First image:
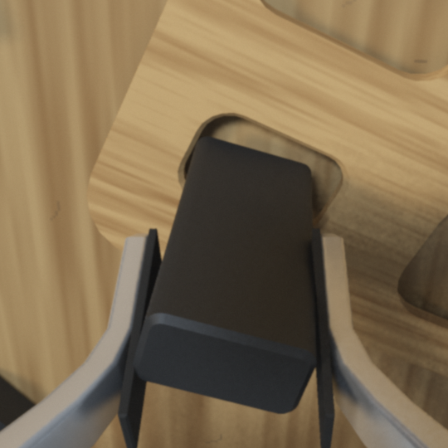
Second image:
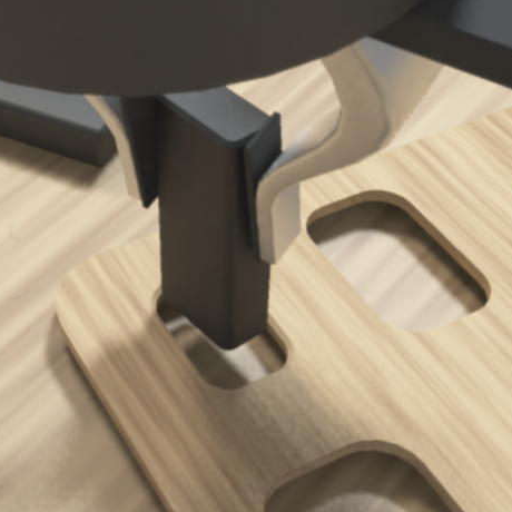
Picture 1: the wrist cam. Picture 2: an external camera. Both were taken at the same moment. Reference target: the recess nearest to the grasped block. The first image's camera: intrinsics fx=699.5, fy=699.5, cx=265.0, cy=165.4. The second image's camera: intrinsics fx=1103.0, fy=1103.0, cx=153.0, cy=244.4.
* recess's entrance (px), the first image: (263, 179)
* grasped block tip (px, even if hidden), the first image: (249, 174)
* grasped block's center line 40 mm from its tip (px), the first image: (229, 319)
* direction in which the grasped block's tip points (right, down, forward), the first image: [0.04, -0.48, 0.88]
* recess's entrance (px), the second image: (220, 325)
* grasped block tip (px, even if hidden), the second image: (213, 312)
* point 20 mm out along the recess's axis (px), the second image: (225, 253)
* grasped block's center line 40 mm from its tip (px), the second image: (215, 150)
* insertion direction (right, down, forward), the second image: [0.00, 0.72, 0.70]
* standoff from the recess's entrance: 0.7 mm
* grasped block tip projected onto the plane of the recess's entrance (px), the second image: (213, 314)
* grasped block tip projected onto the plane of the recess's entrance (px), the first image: (249, 172)

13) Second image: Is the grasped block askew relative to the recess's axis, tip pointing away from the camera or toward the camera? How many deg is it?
toward, 3°

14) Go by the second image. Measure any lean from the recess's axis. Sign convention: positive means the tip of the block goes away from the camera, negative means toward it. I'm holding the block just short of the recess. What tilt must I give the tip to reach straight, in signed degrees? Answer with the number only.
3

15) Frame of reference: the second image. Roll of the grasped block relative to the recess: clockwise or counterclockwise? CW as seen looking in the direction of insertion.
counterclockwise

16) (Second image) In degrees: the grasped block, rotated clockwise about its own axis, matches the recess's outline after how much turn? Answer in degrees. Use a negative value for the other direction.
+10

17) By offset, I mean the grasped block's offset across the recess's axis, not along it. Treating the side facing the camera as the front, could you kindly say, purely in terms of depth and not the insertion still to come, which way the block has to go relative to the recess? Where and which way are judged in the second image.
Toward the front

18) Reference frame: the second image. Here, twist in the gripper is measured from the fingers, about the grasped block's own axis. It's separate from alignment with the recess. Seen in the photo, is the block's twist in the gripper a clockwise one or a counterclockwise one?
It's a clockwise twist.

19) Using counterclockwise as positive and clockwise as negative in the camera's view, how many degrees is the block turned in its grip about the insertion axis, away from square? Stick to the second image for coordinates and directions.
-17°

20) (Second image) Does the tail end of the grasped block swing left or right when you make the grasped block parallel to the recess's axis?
right
